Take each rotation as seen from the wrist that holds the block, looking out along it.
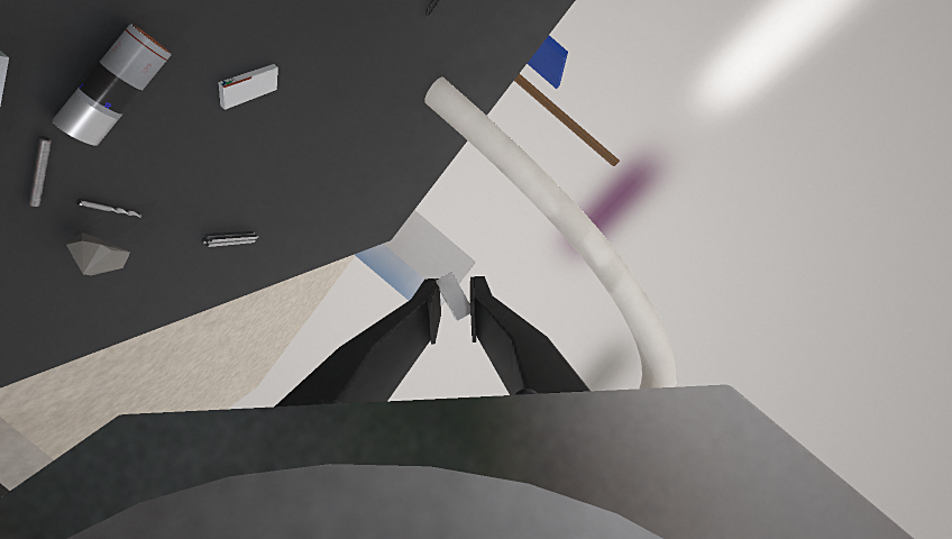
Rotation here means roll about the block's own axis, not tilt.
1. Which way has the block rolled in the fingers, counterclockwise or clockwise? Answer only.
counterclockwise
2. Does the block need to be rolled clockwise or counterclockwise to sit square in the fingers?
clockwise
